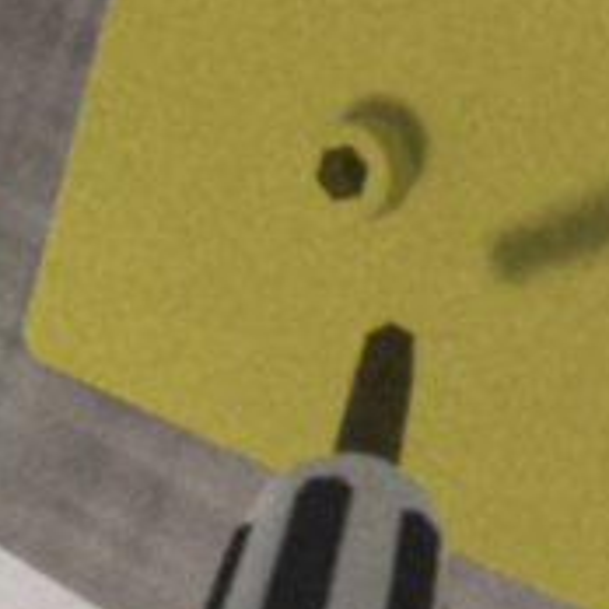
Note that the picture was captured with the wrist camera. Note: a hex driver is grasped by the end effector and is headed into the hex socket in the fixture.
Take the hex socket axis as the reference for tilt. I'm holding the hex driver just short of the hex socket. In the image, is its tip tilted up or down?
Up
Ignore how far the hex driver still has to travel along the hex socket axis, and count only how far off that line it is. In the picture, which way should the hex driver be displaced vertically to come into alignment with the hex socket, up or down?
Up
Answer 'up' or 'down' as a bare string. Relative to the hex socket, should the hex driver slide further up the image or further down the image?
up
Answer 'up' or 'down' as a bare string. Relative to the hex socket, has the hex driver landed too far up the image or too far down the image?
down
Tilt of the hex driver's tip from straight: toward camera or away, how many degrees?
Away, 17°
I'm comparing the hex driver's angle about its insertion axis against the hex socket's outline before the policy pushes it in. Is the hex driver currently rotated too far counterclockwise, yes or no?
Yes.
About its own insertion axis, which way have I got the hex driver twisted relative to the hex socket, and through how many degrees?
Counterclockwise, through 16 degrees.
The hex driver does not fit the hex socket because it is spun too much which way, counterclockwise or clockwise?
counterclockwise
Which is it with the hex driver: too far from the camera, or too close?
Too close to the camera, 5.5 mm.
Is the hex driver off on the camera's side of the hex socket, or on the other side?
the camera's side
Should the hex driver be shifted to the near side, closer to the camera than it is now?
No
